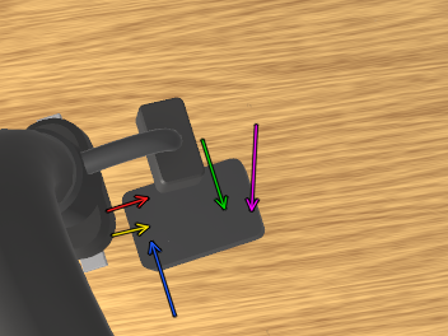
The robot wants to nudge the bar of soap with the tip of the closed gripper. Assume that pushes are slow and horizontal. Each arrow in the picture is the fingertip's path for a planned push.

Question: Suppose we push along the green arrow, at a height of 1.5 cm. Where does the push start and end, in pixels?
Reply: From (202, 140) to (224, 208)

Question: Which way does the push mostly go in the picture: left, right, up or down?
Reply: down

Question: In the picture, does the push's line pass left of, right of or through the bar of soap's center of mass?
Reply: Right of it

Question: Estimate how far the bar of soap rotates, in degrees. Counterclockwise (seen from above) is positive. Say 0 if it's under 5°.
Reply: -34
